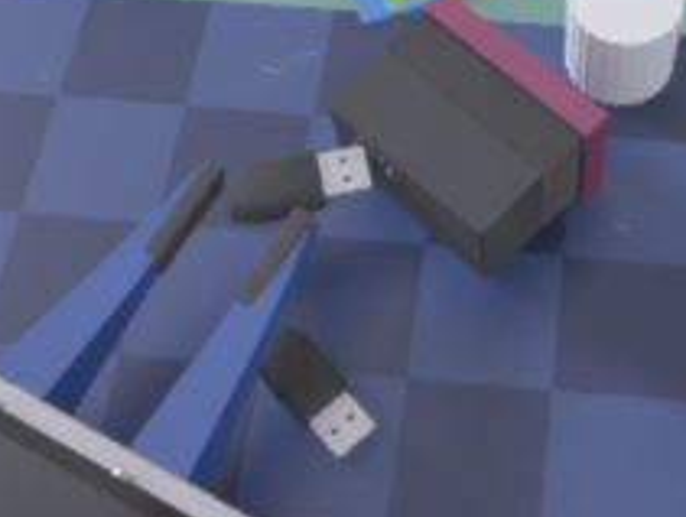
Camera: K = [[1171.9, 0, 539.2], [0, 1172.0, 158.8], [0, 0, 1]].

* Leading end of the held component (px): (368, 168)
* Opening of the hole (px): (374, 156)
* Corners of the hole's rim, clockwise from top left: (355, 137), (390, 166), (392, 175), (358, 146)
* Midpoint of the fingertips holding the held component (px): (262, 192)
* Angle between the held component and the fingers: 48 deg
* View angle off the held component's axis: 89 deg
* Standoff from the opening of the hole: 3 mm
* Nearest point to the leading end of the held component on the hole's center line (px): (364, 164)
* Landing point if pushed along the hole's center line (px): (377, 160)
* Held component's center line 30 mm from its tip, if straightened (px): (280, 249)
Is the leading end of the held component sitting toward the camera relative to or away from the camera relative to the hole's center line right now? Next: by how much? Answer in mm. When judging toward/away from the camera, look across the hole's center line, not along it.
Unclear from this view: probably between 2 mm toward and 12 mm away. I'd look again from closer, or from another side.
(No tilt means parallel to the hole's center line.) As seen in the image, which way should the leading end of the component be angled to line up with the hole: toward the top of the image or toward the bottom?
top
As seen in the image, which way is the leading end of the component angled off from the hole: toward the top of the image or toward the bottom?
bottom
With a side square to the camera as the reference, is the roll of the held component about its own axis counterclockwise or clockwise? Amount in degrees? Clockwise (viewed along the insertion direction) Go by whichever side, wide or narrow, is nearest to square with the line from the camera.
Hard to tell from this view: probably between 3 deg counterclockwise and 36 deg counterclockwise. A closer look or another angle would help.
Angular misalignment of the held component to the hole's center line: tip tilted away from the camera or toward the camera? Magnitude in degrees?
Toward, 13 deg
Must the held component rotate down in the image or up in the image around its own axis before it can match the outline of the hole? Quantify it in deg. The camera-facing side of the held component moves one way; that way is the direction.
Unclear from this view: probably between 10 deg up and 22 deg down. I'd look again from closer, or from another side.
